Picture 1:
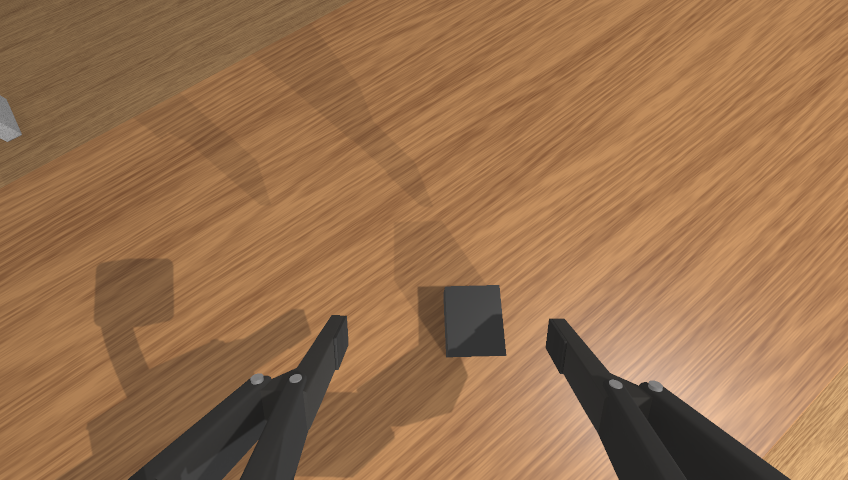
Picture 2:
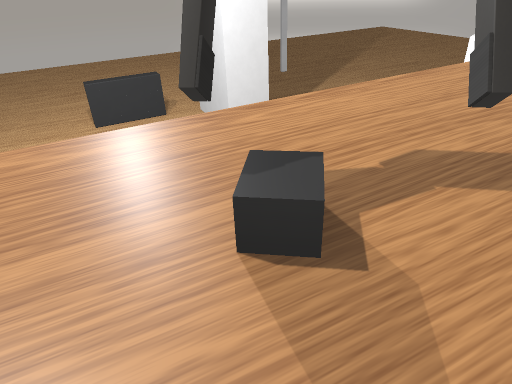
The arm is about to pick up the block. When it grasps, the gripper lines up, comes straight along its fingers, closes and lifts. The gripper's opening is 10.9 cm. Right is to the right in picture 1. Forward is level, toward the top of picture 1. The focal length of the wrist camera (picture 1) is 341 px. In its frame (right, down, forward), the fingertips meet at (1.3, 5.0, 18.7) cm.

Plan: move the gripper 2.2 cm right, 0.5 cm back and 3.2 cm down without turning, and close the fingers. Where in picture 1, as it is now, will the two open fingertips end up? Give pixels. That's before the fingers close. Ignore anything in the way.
(393, 342) and (566, 345)

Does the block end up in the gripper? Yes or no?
Yes
